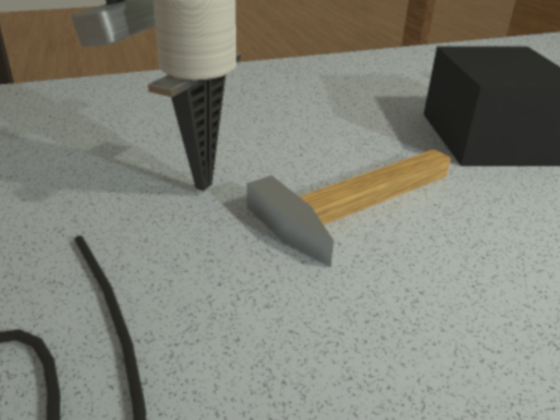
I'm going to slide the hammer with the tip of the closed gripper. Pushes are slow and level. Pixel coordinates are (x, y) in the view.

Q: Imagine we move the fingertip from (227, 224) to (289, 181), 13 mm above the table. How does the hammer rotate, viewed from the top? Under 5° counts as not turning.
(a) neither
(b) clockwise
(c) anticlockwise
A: b
